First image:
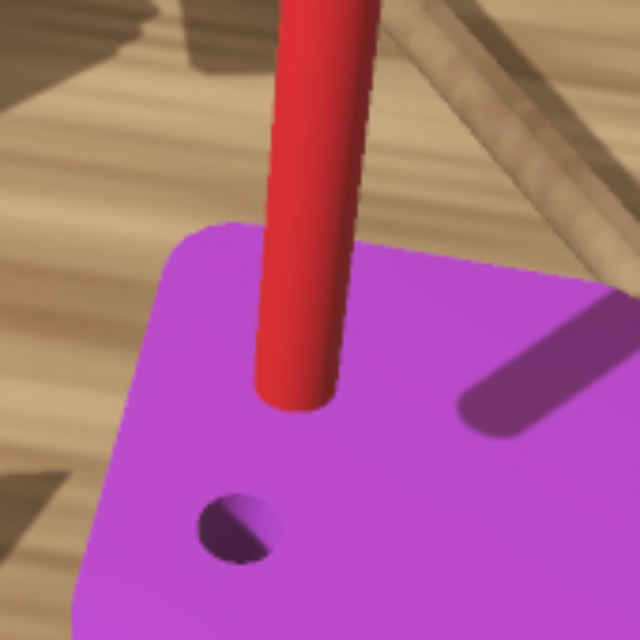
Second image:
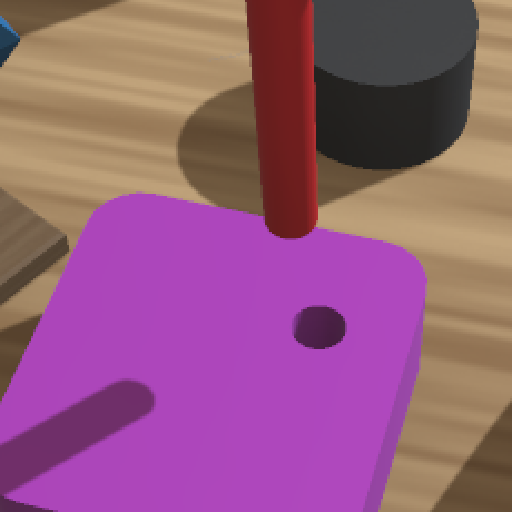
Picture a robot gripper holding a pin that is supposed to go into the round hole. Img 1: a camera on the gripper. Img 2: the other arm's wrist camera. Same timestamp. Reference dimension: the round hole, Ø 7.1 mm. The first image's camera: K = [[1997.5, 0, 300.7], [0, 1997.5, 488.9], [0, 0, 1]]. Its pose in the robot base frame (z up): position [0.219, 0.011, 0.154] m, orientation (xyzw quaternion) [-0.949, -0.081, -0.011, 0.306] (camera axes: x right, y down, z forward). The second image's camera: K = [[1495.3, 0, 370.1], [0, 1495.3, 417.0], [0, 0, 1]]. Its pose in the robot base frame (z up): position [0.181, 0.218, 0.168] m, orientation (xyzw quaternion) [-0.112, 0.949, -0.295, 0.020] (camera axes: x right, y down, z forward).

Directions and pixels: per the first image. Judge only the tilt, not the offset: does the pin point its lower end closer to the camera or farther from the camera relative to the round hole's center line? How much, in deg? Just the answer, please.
closer, 8°

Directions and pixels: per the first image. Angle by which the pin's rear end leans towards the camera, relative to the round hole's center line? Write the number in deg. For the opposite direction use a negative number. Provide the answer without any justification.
-8
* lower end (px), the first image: x=295, y=383
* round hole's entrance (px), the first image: x=239, y=528
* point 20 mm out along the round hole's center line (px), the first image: x=251, y=378
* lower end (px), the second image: x=291, y=216
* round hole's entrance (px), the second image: x=318, y=327
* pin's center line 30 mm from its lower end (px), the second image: x=281, y=44
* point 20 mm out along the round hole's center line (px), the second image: x=318, y=221
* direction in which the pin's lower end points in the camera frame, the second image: [-0.02, 0.45, 0.89]
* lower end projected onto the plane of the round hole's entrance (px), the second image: x=293, y=323
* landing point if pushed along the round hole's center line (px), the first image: x=278, y=533
